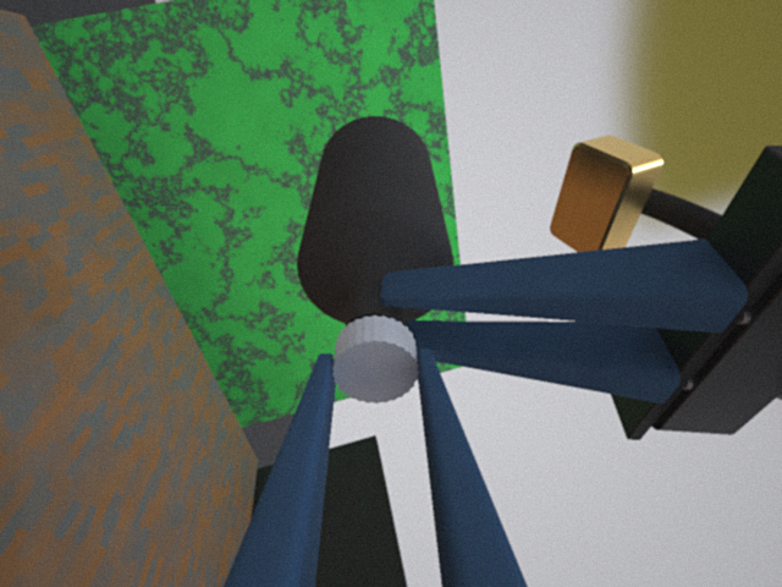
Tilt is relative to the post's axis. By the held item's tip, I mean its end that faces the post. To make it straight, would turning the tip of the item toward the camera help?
Yes
